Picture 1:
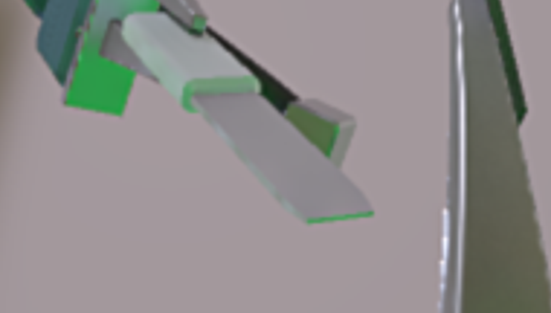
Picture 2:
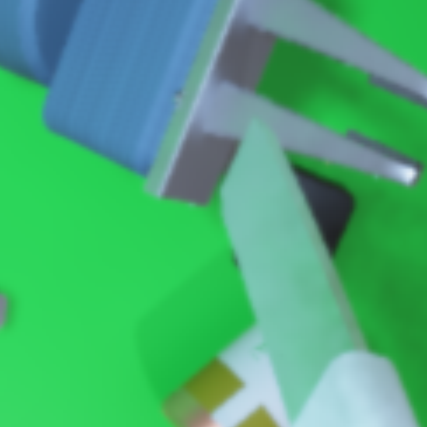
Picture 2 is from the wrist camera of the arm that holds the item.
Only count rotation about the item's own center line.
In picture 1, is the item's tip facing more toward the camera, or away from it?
Toward
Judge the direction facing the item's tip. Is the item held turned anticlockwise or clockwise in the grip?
Anticlockwise
